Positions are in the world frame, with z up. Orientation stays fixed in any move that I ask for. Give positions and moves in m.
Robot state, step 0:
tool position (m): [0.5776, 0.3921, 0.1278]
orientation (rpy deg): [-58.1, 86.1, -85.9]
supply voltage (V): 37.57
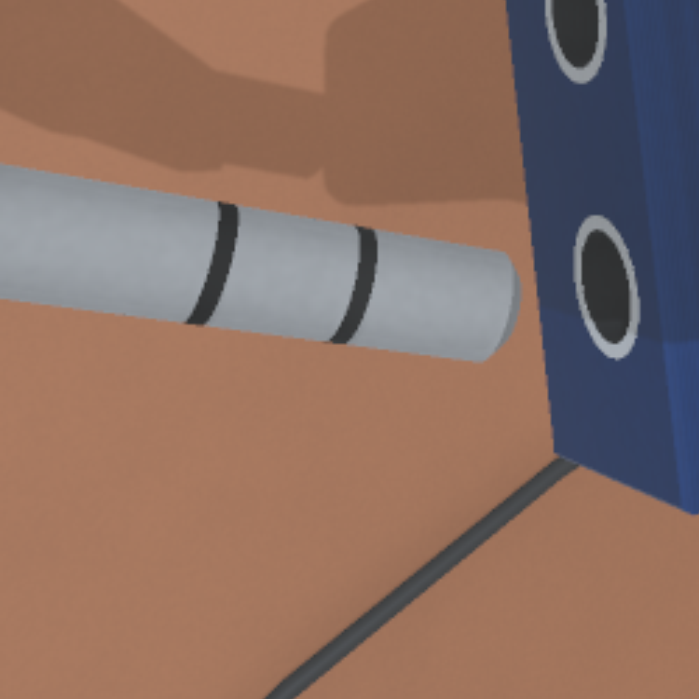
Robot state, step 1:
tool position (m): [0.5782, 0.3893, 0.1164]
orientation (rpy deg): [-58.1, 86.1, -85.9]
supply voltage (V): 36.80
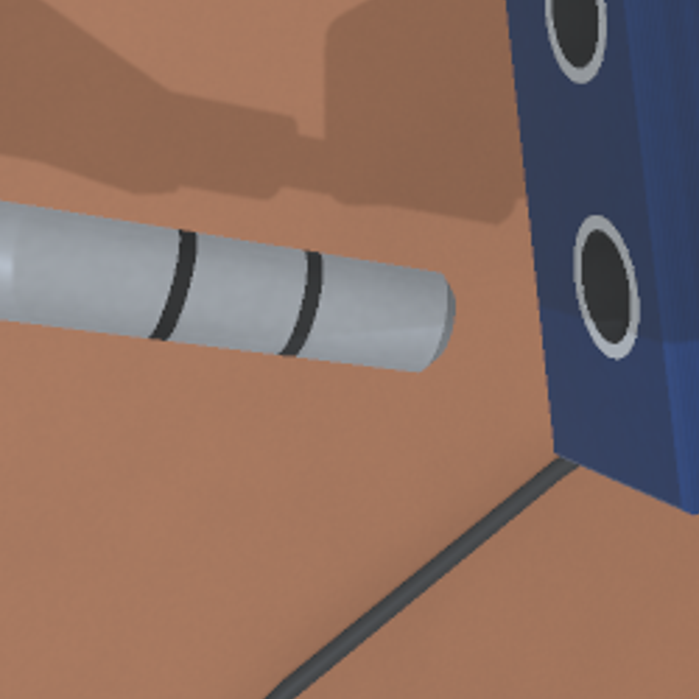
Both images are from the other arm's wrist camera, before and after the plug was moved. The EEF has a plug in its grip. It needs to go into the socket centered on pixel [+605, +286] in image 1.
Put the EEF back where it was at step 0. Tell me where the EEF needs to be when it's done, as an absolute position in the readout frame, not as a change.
[0.5776, 0.3921, 0.1278]
